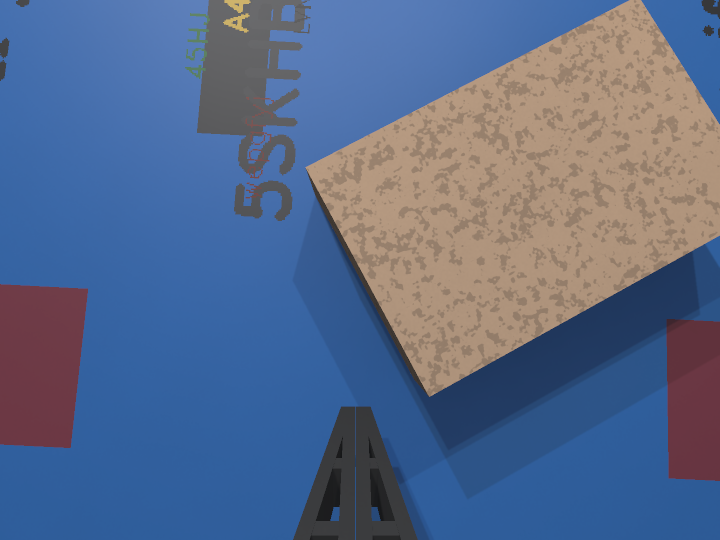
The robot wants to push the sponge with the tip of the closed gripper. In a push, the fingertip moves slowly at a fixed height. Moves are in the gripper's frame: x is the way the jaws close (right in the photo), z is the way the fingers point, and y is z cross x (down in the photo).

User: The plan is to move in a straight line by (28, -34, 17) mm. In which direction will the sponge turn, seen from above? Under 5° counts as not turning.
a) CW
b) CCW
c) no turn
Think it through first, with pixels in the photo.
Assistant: The push goes from (355, 420) to (451, 287).
In the photo, it goes mostly up.
The center of mass is at (518, 200).
The push's line passes through the center of mass.
Pushing up, through the center of mass, slides it with almost no turn.
Answer: c
